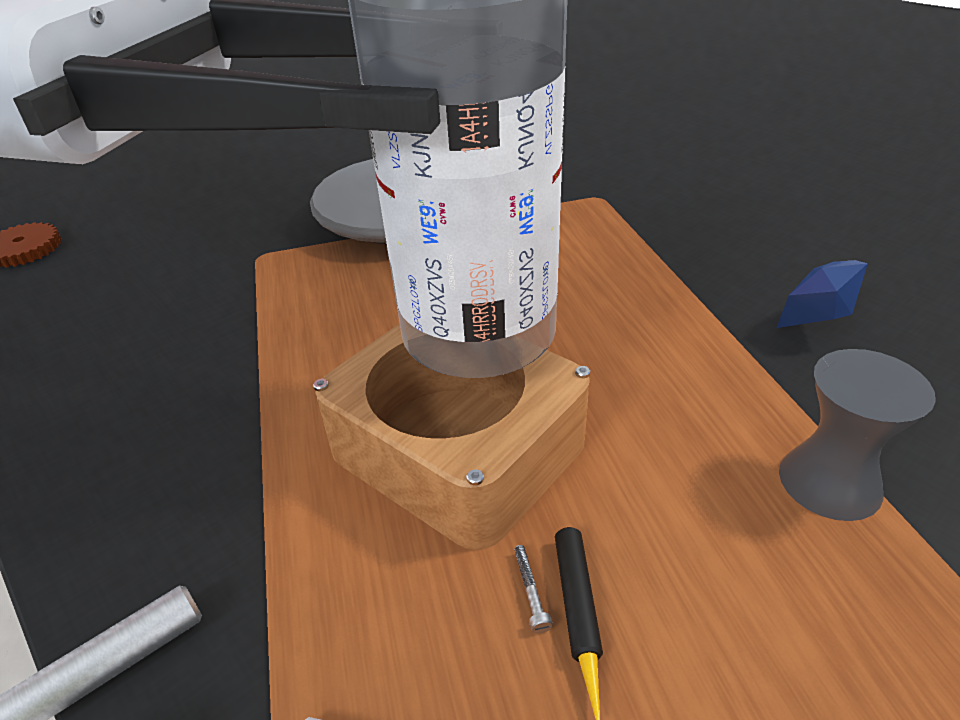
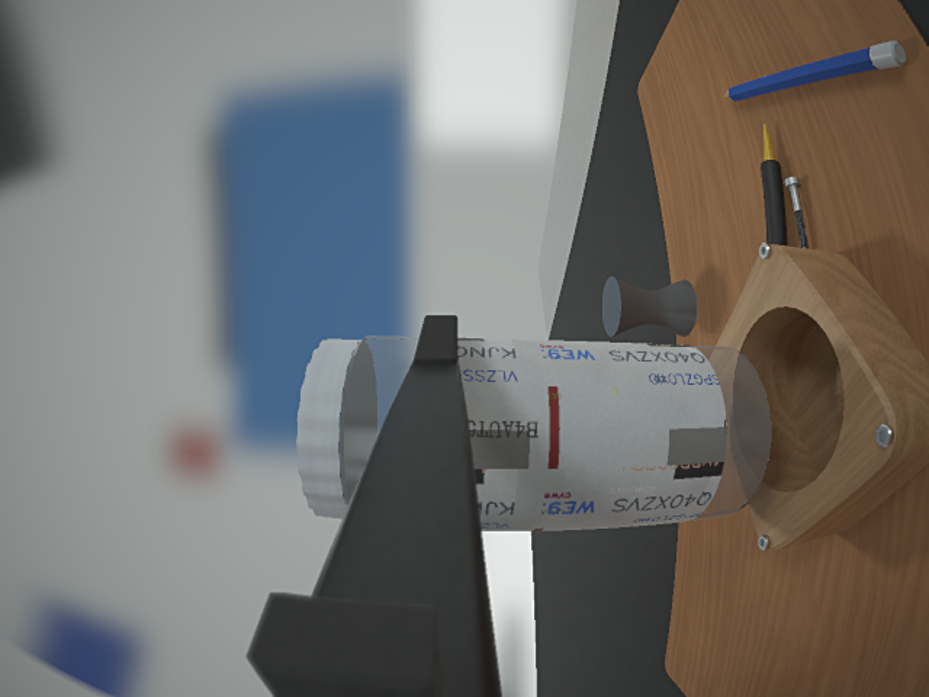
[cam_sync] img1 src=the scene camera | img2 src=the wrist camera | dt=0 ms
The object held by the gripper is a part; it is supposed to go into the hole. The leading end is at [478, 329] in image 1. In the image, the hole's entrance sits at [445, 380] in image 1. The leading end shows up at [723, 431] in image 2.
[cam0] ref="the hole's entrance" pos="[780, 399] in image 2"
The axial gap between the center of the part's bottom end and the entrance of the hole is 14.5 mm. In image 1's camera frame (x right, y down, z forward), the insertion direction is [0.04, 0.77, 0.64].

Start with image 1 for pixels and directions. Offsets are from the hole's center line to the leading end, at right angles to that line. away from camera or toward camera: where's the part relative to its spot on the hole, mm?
away from camera, 13 mm
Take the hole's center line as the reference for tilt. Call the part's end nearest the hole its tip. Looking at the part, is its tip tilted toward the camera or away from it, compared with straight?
away
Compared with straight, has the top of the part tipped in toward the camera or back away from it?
It has tipped 2 degrees in toward the camera.
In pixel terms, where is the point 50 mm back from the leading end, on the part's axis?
[472, 220]
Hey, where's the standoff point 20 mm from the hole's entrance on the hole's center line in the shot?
[441, 341]
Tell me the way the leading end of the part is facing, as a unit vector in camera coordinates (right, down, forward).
[0.05, 0.75, 0.66]
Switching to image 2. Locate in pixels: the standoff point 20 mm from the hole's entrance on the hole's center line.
[736, 402]
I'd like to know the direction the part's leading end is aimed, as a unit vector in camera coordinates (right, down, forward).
[1.00, 0.03, 0.01]
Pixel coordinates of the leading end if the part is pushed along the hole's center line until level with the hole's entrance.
[753, 428]
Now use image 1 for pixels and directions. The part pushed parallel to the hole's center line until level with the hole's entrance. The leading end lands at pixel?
[480, 356]
